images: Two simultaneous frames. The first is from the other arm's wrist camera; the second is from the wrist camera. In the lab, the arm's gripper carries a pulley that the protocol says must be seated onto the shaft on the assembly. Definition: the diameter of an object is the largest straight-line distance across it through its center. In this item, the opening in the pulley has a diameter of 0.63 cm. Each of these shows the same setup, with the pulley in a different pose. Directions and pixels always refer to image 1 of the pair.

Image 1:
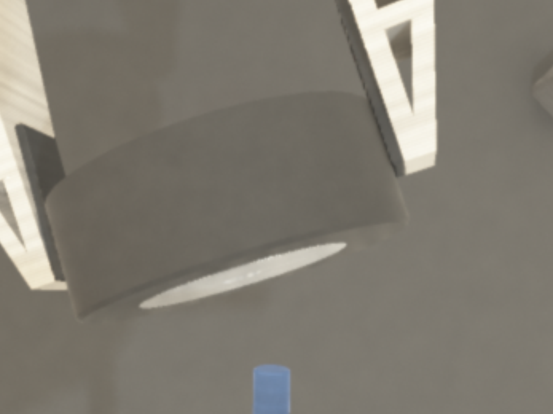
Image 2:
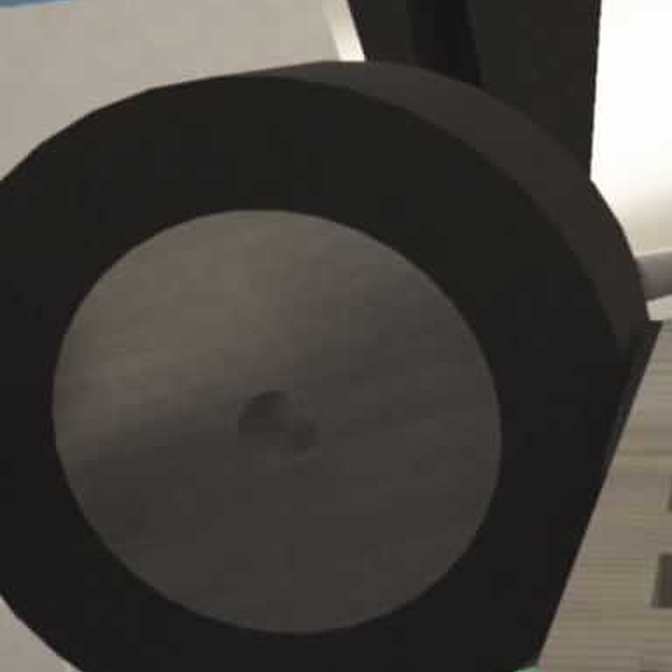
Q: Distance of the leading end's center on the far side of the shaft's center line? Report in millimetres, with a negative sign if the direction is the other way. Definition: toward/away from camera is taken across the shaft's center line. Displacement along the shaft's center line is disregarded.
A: -0.8
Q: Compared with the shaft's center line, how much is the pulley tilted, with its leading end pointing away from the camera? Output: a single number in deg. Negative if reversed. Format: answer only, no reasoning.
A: -13
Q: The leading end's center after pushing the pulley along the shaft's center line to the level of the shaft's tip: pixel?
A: (240, 368)
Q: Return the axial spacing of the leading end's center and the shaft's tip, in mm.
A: 15.3

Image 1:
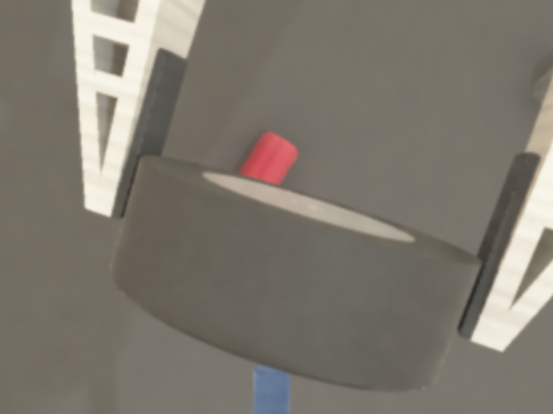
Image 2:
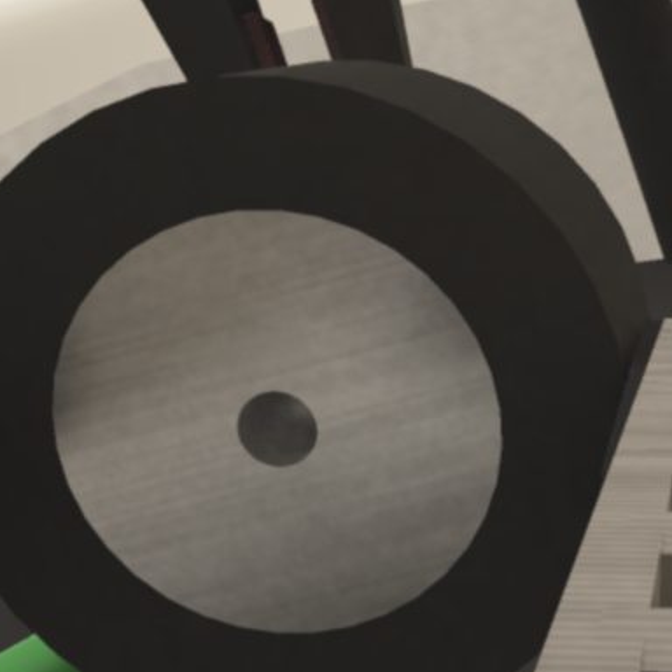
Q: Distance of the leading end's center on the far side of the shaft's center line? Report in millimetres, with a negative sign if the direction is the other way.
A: 1.0
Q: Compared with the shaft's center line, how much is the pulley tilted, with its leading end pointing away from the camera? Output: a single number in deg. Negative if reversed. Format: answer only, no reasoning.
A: 3
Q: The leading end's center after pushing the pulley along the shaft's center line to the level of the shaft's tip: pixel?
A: (268, 366)
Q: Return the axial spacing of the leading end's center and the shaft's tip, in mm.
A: 8.4

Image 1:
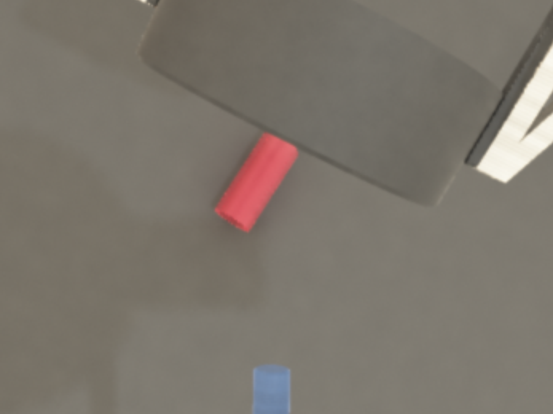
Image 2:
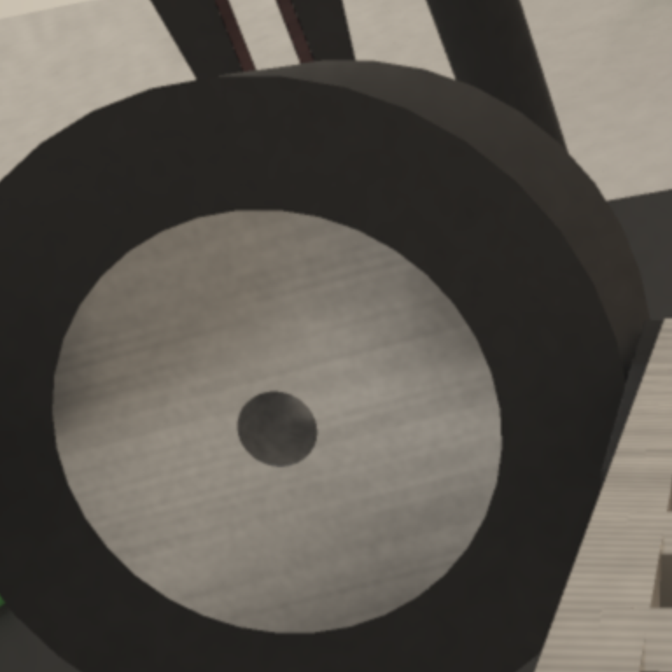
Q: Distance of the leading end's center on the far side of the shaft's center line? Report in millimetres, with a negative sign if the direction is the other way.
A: 6.3
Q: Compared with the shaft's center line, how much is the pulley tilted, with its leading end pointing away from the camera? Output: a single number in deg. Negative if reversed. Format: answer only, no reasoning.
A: 6
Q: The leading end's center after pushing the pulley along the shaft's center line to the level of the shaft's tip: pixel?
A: (279, 359)
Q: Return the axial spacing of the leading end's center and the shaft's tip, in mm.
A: 39.6
